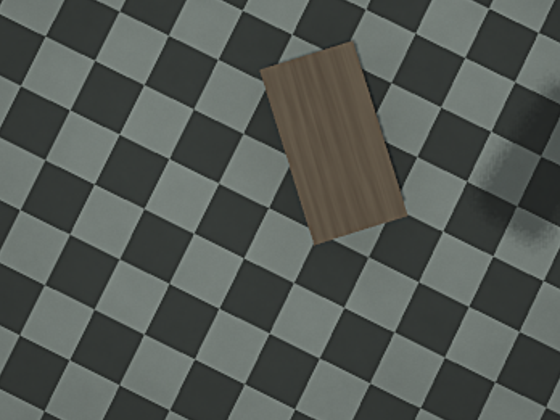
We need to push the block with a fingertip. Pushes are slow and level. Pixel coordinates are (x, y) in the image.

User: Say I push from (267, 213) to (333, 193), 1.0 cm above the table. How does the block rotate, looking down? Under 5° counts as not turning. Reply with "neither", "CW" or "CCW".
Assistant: CCW
